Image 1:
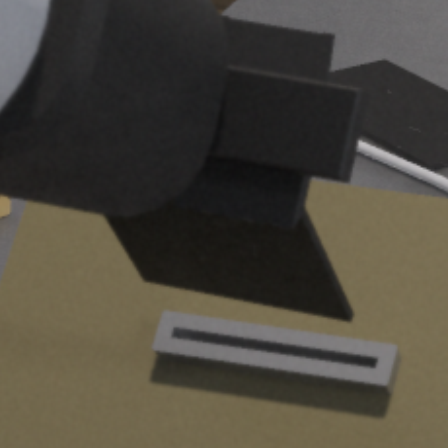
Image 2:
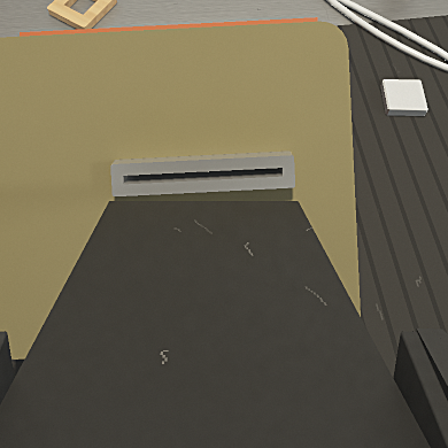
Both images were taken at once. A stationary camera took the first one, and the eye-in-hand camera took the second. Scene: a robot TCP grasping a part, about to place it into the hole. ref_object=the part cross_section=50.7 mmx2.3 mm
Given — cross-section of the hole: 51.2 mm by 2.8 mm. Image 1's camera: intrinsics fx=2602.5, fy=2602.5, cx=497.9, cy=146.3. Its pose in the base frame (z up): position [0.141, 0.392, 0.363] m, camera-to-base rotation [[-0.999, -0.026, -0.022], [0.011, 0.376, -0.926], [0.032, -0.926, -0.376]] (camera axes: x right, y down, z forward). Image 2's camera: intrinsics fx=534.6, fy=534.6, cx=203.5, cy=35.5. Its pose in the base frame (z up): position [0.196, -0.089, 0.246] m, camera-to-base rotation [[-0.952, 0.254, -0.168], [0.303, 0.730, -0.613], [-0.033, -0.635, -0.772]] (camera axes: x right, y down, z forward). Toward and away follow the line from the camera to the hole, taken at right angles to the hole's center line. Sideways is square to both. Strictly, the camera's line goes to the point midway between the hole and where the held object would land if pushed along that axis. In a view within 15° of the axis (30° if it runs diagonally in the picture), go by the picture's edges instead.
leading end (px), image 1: (248, 297)
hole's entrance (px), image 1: (273, 347)
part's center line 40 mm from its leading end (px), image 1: (206, 219)
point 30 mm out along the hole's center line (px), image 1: (245, 293)
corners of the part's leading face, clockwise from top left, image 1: (147, 273), (354, 314), (351, 323), (143, 282)
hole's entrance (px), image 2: (203, 176)
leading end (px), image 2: (203, 205)
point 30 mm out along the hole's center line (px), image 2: (202, 207)
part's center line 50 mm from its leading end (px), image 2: (203, 301)
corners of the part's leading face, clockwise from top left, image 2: (109, 200), (298, 200), (298, 209), (109, 209)
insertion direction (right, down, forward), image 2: [0.00, -0.02, 1.00]
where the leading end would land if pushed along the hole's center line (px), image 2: (203, 176)
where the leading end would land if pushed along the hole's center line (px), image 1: (274, 347)
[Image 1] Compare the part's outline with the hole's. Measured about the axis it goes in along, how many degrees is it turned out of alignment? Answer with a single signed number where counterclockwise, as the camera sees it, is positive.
-3 degrees
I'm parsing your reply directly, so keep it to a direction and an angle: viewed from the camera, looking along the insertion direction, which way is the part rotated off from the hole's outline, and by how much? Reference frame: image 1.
clockwise 3°
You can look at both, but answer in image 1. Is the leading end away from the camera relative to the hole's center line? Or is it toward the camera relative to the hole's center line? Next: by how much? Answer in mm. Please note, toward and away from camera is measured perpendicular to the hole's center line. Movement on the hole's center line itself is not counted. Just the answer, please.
toward, 0.2 mm
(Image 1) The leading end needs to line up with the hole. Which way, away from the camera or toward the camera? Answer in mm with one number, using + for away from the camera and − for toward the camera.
+0.2
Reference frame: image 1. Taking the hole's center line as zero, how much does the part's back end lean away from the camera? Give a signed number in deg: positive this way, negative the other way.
0
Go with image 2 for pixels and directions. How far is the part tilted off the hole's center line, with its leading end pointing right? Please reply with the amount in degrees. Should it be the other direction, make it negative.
0
